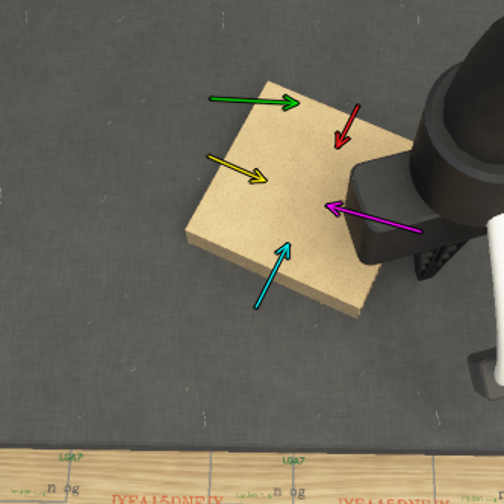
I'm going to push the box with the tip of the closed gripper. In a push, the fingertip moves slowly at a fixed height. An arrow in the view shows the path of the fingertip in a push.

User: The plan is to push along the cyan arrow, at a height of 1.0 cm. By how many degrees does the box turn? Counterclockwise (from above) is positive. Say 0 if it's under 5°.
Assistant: 0
